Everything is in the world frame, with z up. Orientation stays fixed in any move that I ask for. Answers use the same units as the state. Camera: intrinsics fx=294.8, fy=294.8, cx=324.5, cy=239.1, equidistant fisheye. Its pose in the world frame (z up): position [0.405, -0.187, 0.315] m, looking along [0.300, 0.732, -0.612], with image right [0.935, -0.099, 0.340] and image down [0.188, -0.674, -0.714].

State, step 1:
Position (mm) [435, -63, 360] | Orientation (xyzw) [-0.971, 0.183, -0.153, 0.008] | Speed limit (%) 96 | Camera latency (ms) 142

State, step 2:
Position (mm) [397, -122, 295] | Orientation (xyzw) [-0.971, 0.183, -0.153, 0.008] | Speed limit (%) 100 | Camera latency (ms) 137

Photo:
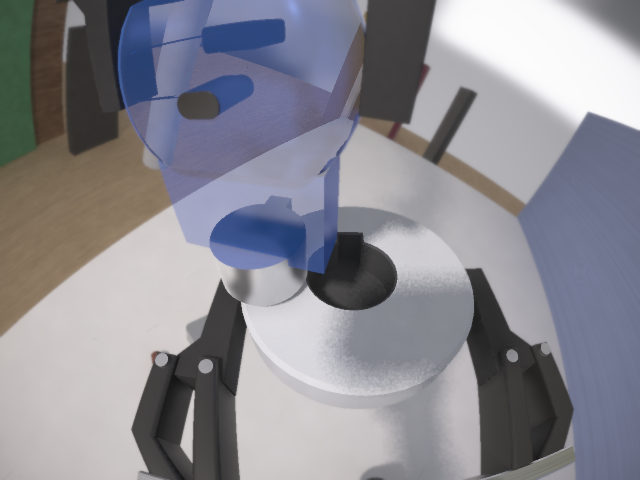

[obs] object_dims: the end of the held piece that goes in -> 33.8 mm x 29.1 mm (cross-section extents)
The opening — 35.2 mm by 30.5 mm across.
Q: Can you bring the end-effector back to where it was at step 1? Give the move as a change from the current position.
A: [38, 59, 65]

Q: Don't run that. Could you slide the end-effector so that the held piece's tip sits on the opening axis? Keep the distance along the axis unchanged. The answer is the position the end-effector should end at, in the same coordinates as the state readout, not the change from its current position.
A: [425, -122, 305]

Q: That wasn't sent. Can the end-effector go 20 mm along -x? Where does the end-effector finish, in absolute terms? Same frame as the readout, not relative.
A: [377, -122, 295]
